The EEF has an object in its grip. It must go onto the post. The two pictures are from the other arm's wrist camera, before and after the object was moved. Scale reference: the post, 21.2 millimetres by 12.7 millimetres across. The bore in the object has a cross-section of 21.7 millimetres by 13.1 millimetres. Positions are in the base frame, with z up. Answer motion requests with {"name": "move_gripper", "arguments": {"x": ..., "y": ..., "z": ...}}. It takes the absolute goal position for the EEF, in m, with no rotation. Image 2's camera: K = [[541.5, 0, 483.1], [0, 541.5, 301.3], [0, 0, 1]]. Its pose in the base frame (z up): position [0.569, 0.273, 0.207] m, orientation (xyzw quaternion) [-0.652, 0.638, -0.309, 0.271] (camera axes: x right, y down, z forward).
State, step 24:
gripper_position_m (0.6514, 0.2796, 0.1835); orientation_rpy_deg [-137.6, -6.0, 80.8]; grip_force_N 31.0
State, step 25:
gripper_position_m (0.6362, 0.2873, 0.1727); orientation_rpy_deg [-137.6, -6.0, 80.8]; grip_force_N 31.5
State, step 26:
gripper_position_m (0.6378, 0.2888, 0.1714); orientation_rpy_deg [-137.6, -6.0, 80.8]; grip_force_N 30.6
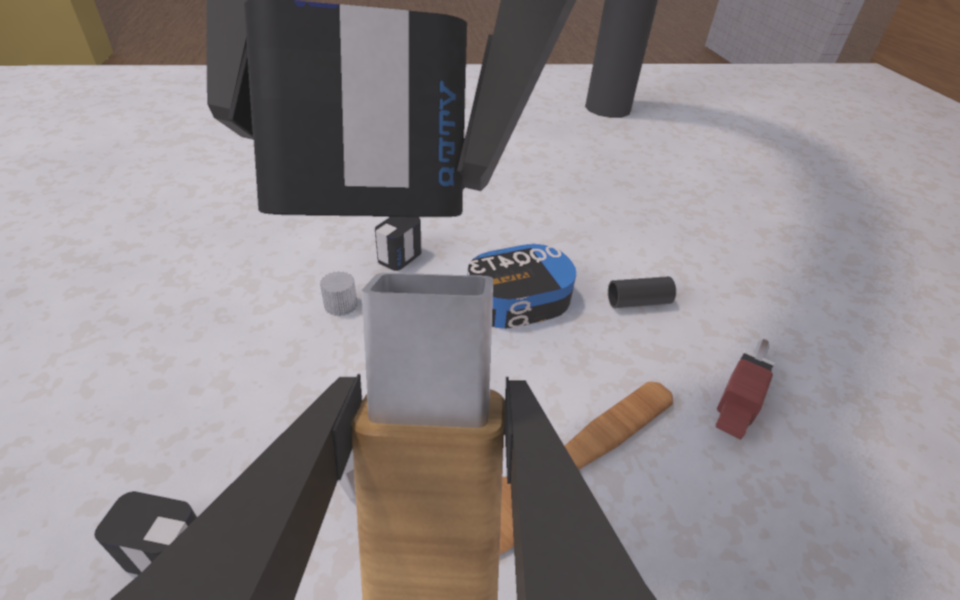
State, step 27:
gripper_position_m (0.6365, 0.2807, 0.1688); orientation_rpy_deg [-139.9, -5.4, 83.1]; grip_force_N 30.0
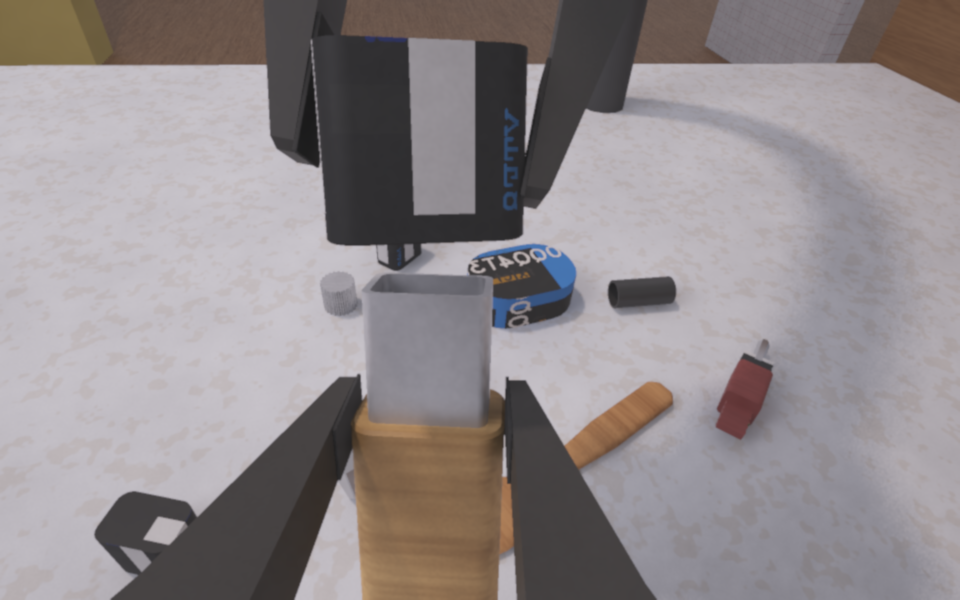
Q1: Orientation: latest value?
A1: [-139.9, -5.4, 83.1]

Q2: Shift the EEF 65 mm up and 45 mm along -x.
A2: {"name": "move_gripper", "arguments": {"x": 0.5915, "y": 0.2807, "z": 0.2338}}

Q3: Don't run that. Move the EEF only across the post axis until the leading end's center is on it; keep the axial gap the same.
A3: {"name": "move_gripper", "arguments": {"x": 0.6475, "y": 0.2808, "z": 0.1641}}
